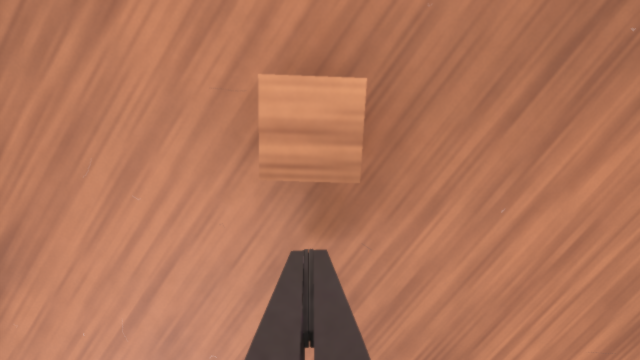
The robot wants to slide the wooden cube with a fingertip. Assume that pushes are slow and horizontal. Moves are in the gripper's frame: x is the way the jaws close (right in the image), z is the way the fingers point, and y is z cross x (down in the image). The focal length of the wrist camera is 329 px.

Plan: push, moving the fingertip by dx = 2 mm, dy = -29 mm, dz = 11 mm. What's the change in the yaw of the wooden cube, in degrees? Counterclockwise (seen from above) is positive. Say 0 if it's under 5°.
0

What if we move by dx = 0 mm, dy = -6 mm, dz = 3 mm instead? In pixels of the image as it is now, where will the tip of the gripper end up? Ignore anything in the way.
(307, 236)
